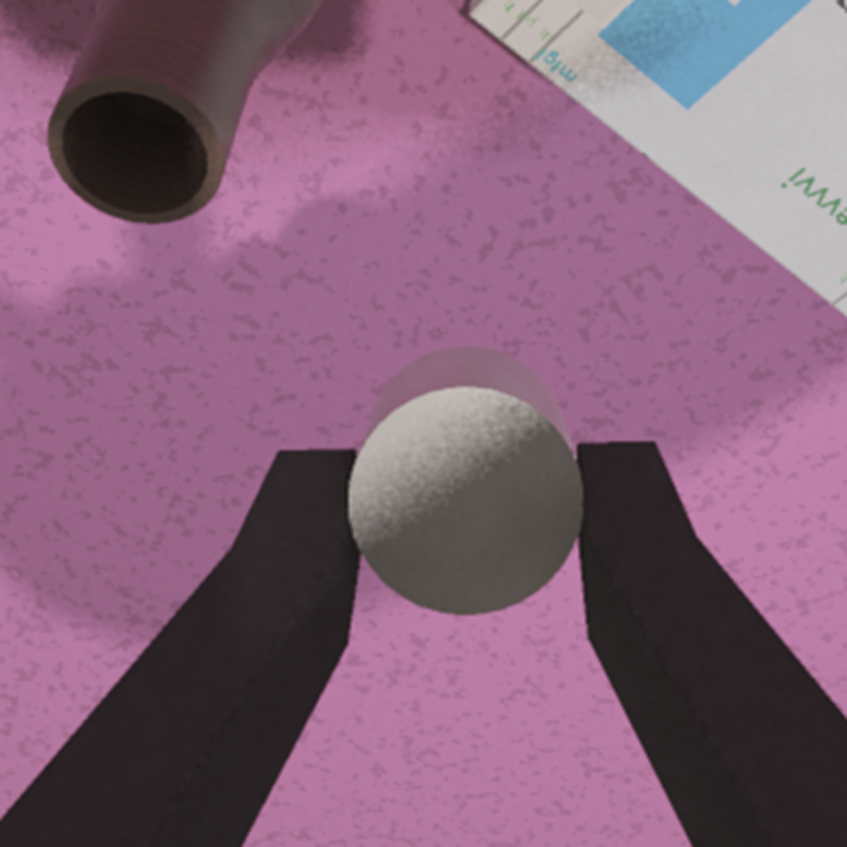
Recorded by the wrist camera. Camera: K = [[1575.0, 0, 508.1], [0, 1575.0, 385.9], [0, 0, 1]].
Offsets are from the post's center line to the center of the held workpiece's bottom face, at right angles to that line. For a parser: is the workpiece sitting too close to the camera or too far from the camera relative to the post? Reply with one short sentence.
It is too far from the camera.

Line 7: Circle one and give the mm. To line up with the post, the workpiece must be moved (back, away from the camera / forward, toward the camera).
Forward, toward the camera, 24.6 mm

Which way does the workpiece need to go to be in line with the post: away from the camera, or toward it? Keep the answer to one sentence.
It needs to go toward the camera.

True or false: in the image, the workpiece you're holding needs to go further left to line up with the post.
True

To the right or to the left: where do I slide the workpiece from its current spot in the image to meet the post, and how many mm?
To the left, 41.9 mm

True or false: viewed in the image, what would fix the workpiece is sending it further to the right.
False

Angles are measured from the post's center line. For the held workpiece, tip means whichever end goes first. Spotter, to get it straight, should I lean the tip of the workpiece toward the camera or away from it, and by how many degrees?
Toward the camera, 32°

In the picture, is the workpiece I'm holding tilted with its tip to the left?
No

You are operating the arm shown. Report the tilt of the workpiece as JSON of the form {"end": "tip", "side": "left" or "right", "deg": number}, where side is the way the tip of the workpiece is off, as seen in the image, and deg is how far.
{"end": "tip", "side": "right", "deg": 4}

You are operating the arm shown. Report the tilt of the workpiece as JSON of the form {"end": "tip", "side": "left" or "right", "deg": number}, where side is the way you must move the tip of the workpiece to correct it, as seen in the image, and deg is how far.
{"end": "tip", "side": "left", "deg": 4}
